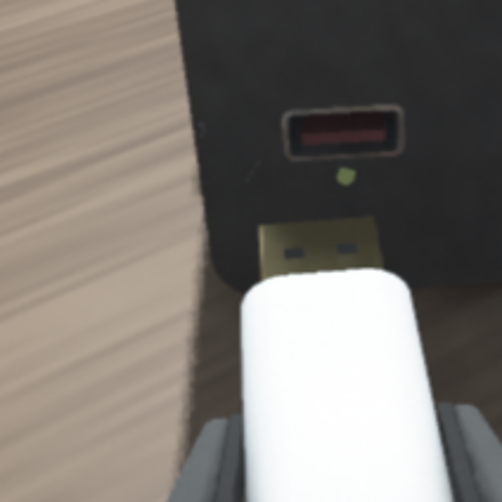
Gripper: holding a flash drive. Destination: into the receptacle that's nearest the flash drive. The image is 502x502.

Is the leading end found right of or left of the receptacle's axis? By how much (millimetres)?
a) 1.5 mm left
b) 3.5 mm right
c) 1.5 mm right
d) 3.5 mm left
d
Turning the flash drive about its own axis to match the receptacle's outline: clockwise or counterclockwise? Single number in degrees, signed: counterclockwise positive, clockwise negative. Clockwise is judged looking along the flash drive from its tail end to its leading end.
0
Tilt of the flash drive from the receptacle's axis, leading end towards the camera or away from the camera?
Towards
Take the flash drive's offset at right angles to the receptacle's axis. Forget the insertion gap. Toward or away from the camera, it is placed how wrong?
Too far away from the camera
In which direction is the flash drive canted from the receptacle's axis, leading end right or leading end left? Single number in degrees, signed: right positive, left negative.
-2
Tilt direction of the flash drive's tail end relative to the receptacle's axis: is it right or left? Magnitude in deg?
Right, 2°
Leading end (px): (317, 237)
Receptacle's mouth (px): (343, 133)
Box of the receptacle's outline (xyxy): [286, 108, 399, 157]
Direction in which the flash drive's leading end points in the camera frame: [-0.08, -0.66, 0.75]
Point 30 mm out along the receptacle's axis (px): (356, 283)
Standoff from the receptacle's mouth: 17.0 mm
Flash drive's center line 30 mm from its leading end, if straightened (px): (325, 430)
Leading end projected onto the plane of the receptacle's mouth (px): (314, 158)
